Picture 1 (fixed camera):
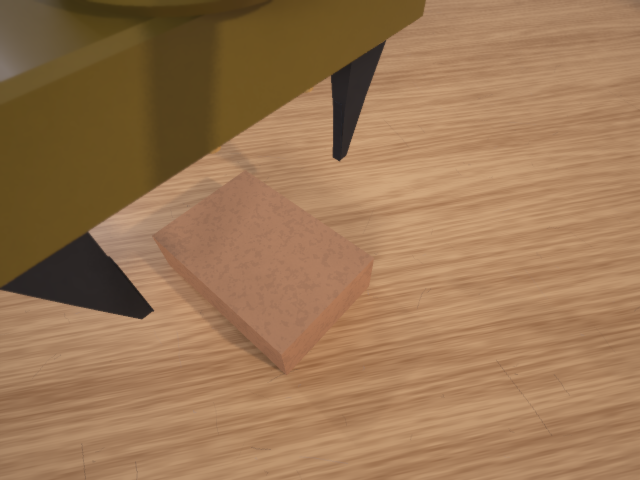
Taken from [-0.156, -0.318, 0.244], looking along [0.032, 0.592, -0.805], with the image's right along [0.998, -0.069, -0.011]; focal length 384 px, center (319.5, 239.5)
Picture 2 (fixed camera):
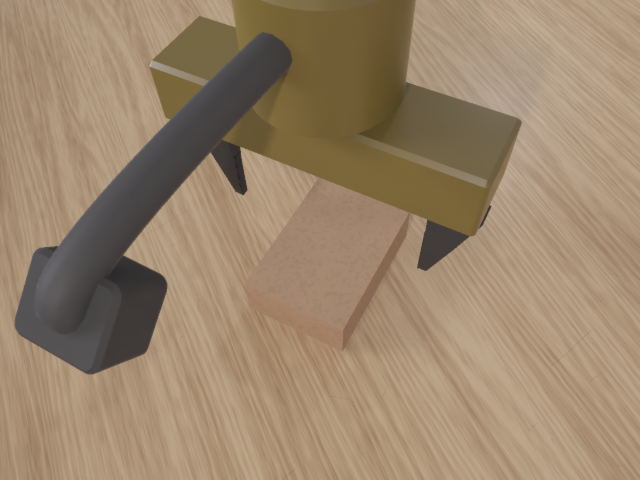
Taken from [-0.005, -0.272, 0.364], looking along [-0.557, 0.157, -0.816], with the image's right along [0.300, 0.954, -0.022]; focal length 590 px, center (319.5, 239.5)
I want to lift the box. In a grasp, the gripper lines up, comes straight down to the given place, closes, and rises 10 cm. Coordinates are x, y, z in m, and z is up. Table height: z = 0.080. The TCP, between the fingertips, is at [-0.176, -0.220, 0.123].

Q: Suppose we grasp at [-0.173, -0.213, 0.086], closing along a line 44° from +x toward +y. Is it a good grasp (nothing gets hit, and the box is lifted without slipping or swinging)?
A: Yes.
